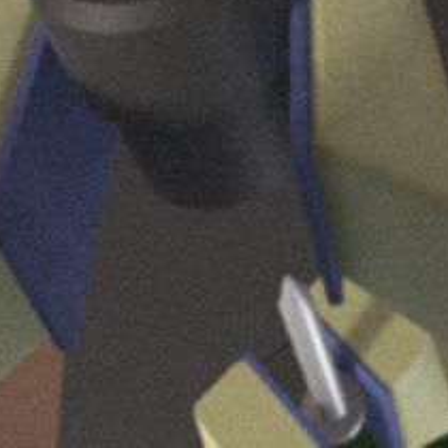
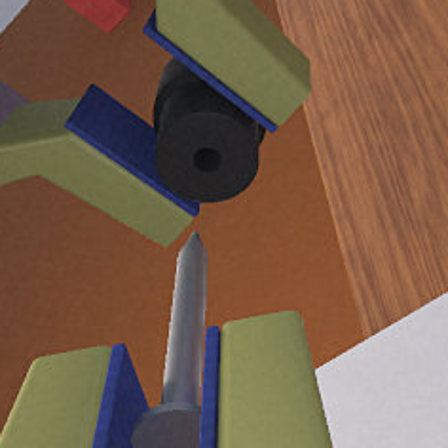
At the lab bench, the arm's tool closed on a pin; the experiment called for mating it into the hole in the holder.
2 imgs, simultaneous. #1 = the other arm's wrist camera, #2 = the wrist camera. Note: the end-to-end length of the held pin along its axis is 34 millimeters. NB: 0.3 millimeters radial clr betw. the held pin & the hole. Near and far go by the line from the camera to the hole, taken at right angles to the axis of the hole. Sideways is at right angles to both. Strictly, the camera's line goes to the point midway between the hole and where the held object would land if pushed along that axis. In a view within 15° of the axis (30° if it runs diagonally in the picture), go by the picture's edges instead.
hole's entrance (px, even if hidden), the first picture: (224, 129)
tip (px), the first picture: (287, 277)
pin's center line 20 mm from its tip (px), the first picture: (316, 360)
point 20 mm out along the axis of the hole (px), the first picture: (265, 243)
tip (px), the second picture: (195, 233)
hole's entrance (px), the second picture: (207, 160)
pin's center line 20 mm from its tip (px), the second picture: (186, 337)
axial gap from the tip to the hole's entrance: 23.9 mm
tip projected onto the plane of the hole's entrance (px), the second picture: (203, 145)
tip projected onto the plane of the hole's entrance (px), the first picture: (241, 145)

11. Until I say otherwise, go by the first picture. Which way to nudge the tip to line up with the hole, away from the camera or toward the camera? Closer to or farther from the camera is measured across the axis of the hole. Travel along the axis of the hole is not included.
away

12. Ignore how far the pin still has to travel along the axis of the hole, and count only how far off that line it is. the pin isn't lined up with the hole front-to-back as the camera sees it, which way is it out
forward, toward the camera

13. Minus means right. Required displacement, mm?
0.9 mm
